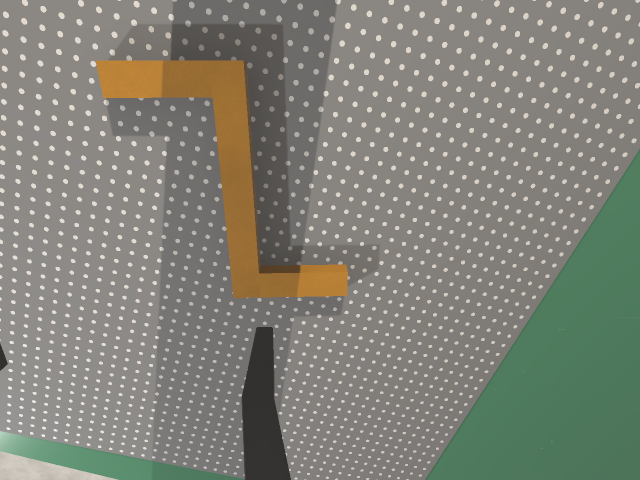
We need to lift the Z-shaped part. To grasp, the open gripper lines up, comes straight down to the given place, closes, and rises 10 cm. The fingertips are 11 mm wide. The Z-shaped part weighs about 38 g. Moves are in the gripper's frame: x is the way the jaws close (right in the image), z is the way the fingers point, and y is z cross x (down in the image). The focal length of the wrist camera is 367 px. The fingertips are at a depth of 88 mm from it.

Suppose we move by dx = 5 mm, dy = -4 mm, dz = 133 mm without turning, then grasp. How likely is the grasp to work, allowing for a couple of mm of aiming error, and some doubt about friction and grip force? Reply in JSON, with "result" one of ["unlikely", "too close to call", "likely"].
{"result": "likely"}
